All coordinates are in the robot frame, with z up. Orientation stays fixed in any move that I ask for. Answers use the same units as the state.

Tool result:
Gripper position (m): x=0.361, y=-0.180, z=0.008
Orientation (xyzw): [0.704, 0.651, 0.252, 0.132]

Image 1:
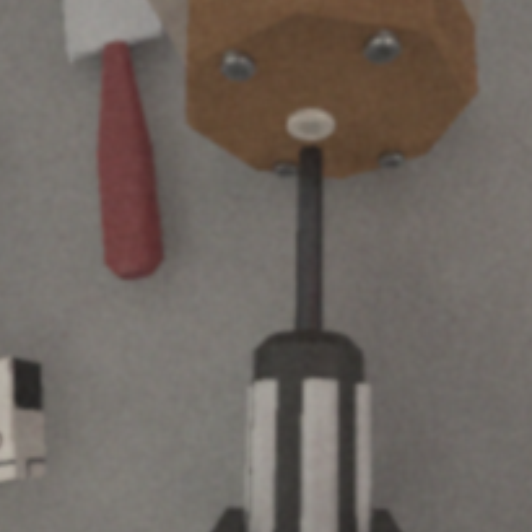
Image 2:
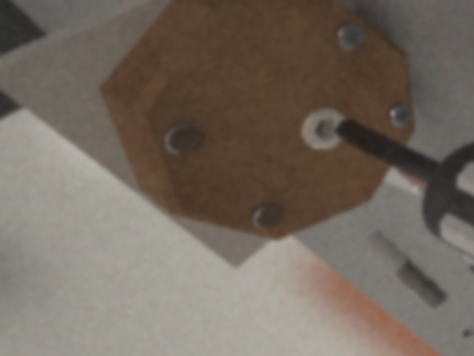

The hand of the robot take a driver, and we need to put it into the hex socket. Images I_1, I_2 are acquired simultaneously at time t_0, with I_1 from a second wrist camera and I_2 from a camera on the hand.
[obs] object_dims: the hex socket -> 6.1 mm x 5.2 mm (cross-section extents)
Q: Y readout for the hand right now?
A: -0.180
